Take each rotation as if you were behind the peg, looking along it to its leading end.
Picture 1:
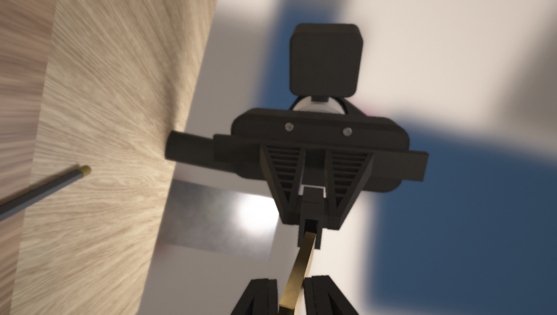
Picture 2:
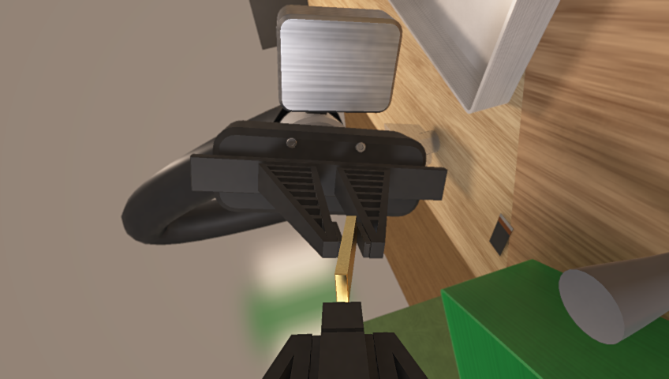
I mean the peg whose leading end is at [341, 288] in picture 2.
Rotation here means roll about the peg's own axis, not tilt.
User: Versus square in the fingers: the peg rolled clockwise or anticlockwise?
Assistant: Clockwise
